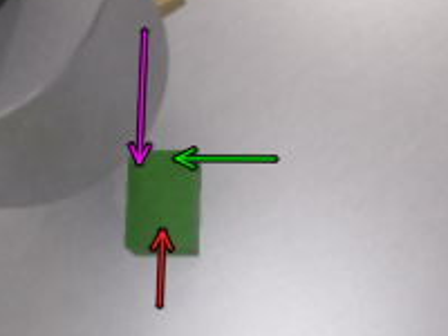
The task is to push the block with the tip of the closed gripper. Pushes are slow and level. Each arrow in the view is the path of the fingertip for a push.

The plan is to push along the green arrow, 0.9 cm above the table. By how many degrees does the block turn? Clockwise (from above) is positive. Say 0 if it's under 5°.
-38
